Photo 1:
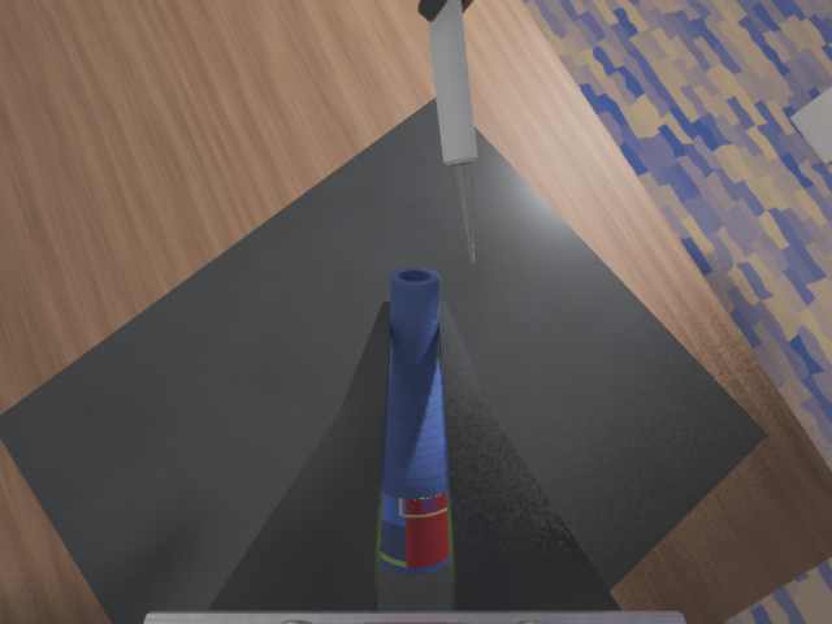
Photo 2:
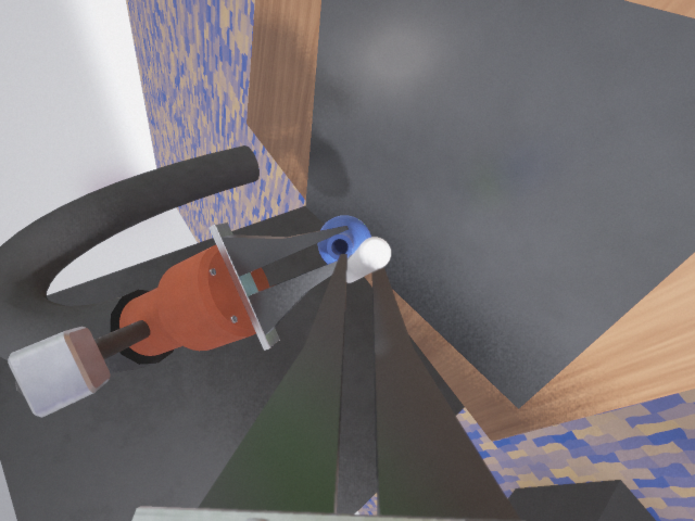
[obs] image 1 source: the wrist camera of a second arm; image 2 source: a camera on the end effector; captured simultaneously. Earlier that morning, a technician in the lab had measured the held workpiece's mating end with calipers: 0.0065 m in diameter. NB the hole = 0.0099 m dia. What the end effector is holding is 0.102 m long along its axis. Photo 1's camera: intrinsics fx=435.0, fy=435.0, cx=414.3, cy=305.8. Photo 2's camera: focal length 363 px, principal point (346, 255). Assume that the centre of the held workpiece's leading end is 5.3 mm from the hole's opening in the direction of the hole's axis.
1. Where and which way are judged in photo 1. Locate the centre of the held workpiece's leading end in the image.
(472, 263)

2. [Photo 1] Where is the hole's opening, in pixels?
(414, 275)

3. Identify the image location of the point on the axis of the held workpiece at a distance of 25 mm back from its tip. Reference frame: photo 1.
(462, 173)

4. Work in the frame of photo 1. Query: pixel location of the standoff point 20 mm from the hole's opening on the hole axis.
(414, 208)

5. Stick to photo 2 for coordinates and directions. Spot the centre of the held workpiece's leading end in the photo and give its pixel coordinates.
(344, 277)

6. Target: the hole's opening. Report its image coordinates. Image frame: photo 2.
(339, 247)

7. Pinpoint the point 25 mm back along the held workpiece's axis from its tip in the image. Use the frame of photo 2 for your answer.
(348, 273)

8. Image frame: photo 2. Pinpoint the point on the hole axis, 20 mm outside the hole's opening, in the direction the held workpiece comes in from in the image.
(337, 249)

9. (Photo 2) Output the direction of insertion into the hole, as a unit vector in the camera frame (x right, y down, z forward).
[0.04, -0.08, 1.00]

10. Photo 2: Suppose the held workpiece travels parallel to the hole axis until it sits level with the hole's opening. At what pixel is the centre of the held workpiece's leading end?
(344, 276)

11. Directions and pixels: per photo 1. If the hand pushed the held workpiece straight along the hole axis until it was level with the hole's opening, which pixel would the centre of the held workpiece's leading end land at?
(471, 280)

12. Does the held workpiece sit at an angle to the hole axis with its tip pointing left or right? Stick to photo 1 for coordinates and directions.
Right

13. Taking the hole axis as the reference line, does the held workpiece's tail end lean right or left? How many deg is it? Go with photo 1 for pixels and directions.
9 deg left

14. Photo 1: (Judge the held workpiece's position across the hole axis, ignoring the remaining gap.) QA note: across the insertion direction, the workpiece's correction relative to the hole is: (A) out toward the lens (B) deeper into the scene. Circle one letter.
B

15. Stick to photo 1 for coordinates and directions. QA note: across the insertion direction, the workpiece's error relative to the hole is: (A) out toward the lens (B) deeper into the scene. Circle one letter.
A

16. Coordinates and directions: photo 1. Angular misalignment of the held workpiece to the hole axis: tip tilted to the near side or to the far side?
Near side

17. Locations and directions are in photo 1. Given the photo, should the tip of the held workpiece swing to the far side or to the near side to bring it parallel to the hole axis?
Far side
